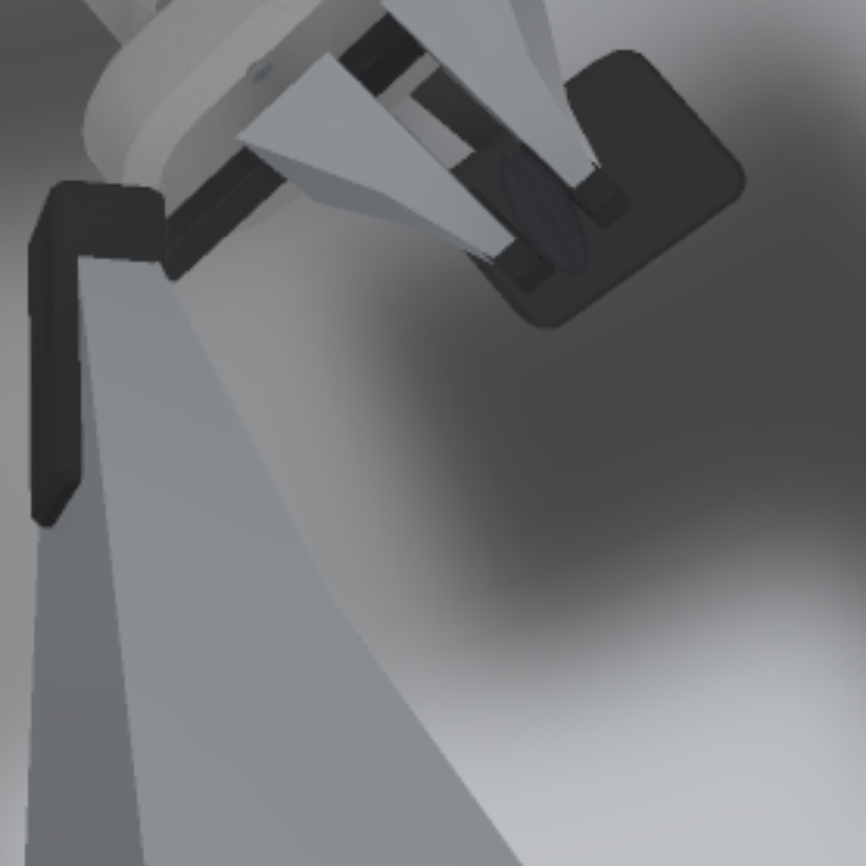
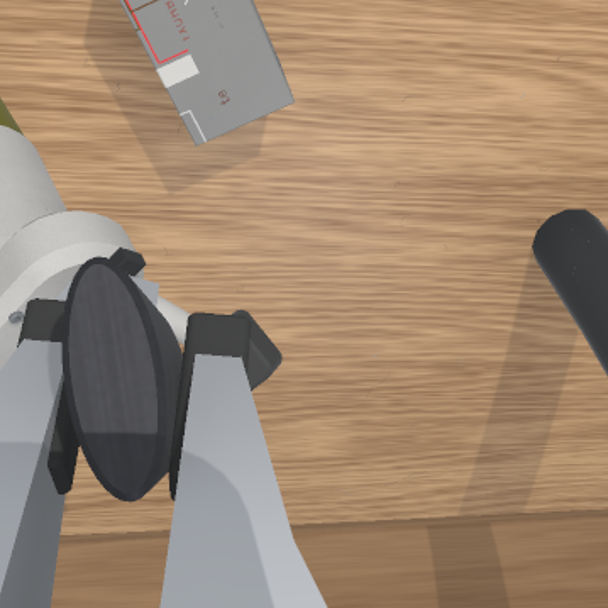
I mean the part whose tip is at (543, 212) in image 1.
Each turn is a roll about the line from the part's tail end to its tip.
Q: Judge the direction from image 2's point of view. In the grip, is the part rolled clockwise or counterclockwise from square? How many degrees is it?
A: Counterclockwise, 14.2 degrees
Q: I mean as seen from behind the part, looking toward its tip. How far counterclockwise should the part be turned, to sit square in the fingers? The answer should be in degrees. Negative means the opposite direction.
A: -14.2
